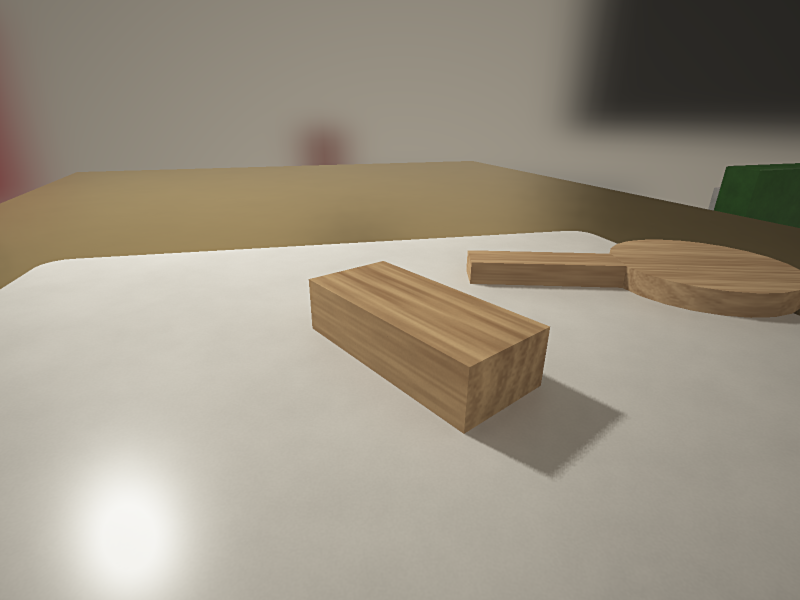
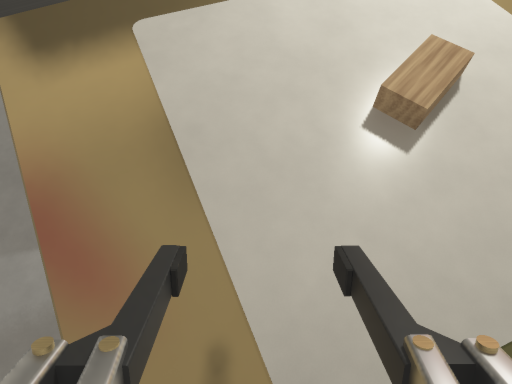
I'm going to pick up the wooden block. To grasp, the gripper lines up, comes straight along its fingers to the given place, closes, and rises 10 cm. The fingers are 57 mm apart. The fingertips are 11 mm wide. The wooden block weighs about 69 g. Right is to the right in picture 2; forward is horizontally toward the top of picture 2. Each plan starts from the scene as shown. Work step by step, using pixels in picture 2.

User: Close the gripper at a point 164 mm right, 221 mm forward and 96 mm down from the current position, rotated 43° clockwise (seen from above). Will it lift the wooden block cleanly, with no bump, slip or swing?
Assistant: Open fingertips: [401, 65] and [455, 92]
Their height above the table: 12 mm
Way in: clear.
The fingers overlap it by 28 mm from their tips.
Width at the pads: 44 mm
Once gripped, the pads press on it head-on.
Weight: about 69 g
Center of mass: [424, 79]
The pads can hold that.
Answer: Yes.

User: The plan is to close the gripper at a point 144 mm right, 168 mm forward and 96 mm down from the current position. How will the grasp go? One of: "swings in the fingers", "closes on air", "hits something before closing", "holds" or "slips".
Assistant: Open fingertips: [388, 119] and [452, 120]
Their height above the table: 11 mm
Way in: clear.
The fingers overlap it by 5 mm from their tips.
They meet a corner or a slope.
That's too steep for friction to hold.
Answer: slips

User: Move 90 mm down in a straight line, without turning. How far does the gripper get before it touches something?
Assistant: Path of the gripper's tip: [260, 257] to [256, 314]
Height above the table: 107 mm to 17 mm
Nothing is in the way.
Answer: All the way

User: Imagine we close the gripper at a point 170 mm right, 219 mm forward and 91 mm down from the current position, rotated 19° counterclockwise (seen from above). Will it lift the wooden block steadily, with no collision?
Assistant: Open fingertips: [411, 82] and [462, 69]
Their height above the table: 16 mm
Way in: a finger hits the wooden block at [418, 90].
Answer: No

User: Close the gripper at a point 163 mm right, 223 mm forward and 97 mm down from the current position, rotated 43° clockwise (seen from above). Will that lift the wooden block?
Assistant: Open fingertips: [400, 65] and [453, 92]
Their height above the table: 11 mm
Way in: clear.
The fingers overlap it by 30 mm from their tips.
Width at the pads: 44 mm
Once gripped, the pads press on it head-on.
Weight: about 69 g
Center of mass: [424, 79]
The pads can hold that.
Answer: Yes

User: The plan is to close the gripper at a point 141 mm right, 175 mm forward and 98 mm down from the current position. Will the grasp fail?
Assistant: Open fingertips: [382, 115] and [446, 115]
Their height above the table: 9 mm
Way in: clear.
The fingers overlap it by 16 mm from their tips.
They meet a corner or a slope.
That's too steep for friction to hold.
Answer: Yes

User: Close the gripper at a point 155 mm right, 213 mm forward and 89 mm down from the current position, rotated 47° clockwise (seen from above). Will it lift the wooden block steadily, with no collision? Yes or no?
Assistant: Open fingertips: [398, 64] and [451, 94]
Their height above the table: 18 mm
Way in: clear.
The fingers overlap it by 18 mm from their tips.
Width at the pads: 46 mm
Once gripped, the pads press on it about 5° from head-on.
Weight: about 69 g
Center of mass: [424, 79]
The pads can hold that.
Answer: Yes
